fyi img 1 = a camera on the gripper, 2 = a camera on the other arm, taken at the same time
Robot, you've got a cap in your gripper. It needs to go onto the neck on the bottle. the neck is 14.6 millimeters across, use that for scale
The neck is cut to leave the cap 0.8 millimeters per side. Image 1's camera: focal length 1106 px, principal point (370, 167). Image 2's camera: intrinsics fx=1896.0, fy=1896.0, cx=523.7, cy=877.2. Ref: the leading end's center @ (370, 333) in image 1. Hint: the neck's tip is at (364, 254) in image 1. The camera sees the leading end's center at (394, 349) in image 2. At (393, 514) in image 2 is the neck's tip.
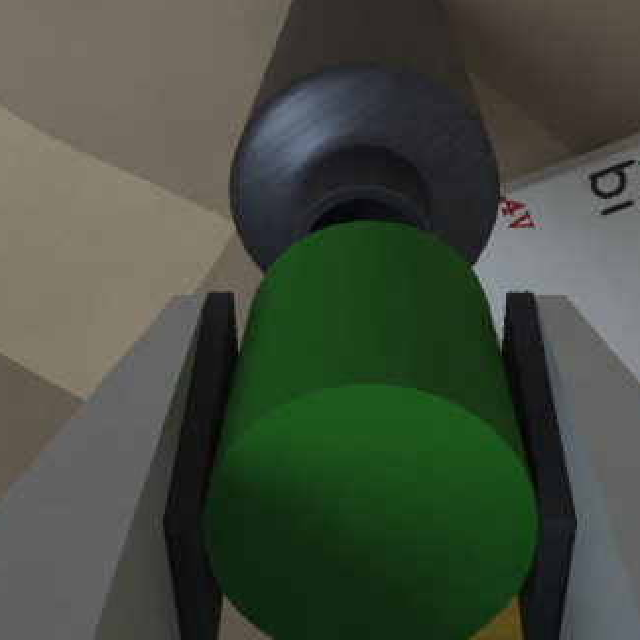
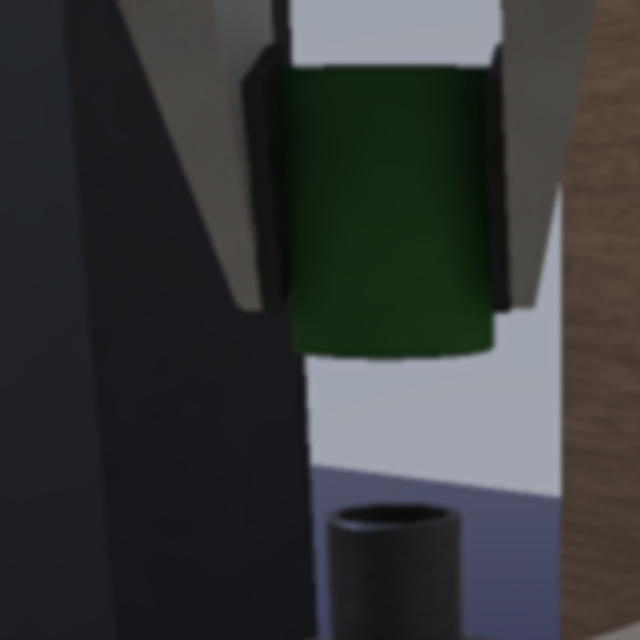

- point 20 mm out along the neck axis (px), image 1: (362, 349)
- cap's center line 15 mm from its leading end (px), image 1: (370, 428)
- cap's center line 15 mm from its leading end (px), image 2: (390, 195)
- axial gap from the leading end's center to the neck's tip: 17 mm
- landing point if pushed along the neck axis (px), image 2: (399, 514)
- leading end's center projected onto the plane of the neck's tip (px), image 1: (370, 254)
